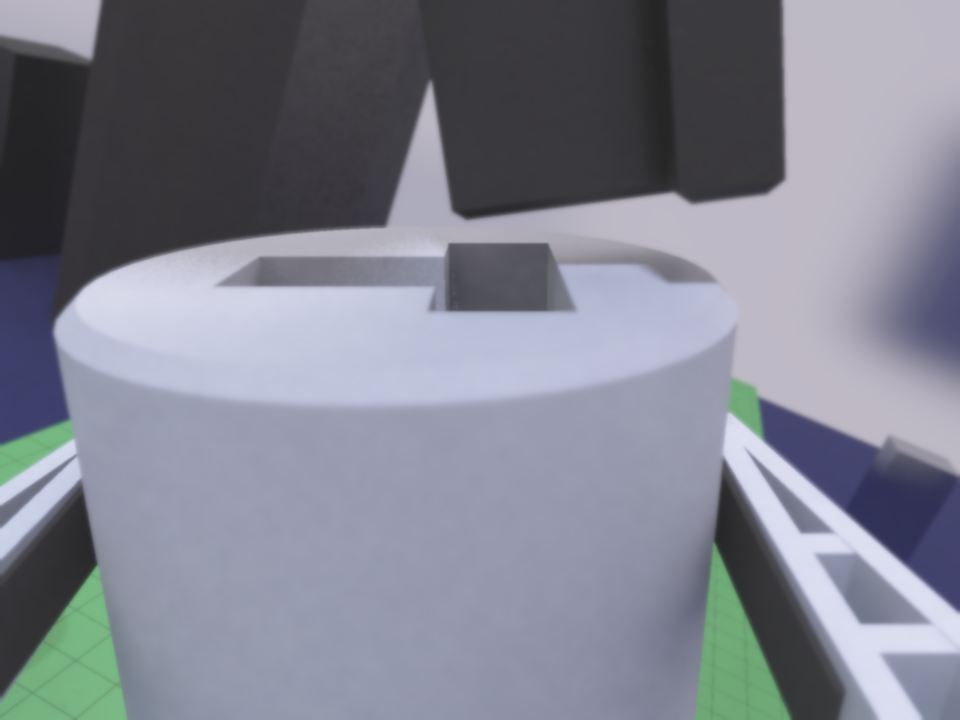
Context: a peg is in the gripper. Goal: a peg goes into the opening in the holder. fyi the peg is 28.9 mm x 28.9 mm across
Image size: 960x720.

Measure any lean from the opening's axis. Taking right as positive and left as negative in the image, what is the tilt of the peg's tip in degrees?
8°
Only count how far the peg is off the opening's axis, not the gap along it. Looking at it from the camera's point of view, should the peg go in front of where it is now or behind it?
front
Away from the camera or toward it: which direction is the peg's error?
Away from the camera.
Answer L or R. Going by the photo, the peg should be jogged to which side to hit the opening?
L
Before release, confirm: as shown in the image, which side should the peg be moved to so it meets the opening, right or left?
Left
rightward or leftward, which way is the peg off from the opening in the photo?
rightward
